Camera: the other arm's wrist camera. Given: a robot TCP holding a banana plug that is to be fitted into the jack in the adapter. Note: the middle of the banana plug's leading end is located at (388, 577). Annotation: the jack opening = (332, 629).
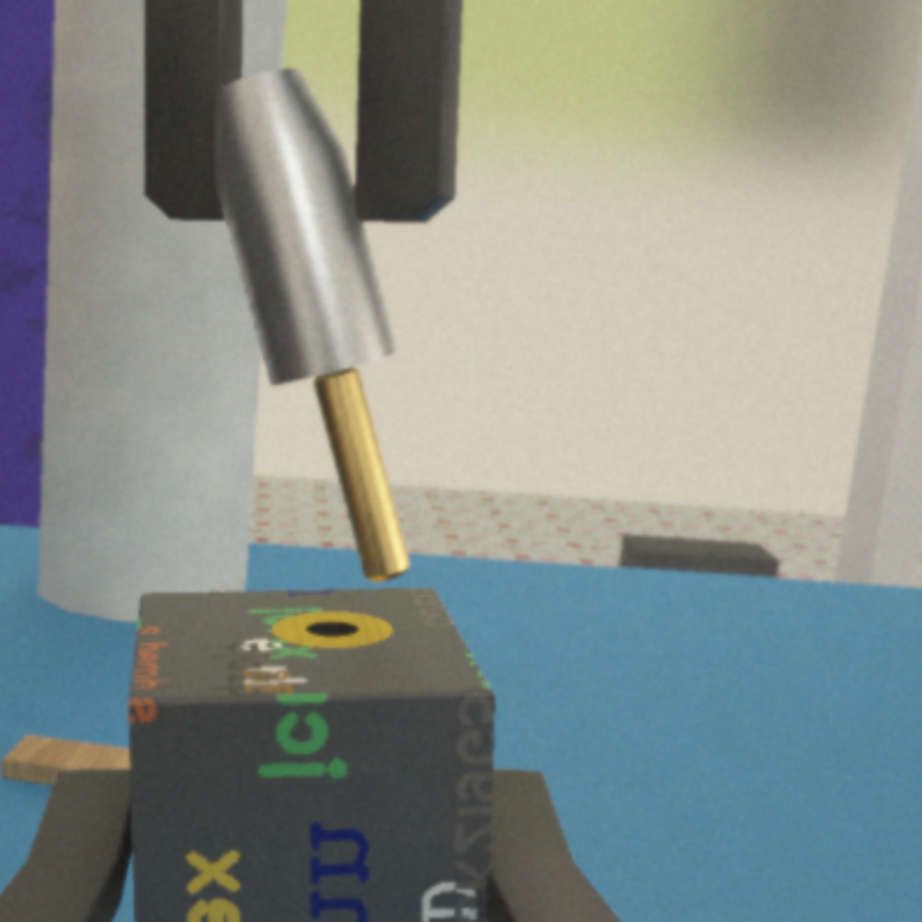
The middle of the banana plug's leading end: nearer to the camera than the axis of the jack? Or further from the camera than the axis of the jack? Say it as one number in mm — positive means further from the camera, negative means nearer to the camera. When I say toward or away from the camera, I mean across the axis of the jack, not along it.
+1
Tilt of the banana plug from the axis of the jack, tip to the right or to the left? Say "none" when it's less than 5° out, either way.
right
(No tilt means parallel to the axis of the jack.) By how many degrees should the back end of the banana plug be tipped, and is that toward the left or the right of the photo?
15°, toward the right.
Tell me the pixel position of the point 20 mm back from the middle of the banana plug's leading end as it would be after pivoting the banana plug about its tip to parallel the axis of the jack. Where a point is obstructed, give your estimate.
(392, 338)
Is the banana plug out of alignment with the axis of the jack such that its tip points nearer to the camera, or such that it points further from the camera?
nearer
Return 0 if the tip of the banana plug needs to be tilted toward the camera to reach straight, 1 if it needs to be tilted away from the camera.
1
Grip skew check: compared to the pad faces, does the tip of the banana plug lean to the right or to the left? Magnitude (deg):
16° right
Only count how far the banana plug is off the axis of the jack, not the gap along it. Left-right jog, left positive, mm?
5 mm
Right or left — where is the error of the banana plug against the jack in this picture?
Right
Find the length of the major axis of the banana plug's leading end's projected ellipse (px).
33
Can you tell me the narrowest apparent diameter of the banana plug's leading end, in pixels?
6
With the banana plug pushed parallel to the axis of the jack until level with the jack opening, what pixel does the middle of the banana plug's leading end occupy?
(388, 627)
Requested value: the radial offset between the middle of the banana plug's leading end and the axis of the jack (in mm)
5
